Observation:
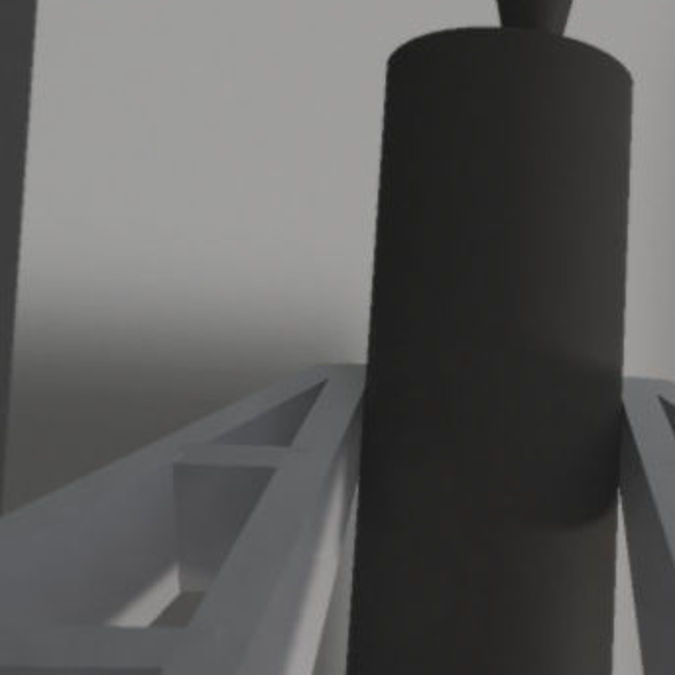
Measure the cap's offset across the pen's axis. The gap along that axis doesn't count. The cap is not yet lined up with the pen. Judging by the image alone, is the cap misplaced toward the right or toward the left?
Toward the left
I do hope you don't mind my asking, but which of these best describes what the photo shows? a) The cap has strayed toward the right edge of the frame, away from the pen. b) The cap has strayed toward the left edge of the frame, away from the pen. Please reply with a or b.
b
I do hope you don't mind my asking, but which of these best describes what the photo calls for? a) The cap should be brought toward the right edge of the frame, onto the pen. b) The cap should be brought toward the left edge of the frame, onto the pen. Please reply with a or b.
a
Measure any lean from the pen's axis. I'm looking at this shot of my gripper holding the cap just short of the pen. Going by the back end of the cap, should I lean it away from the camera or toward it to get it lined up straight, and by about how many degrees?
Away from the camera, 11°
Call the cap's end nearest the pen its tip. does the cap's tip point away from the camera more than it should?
yes
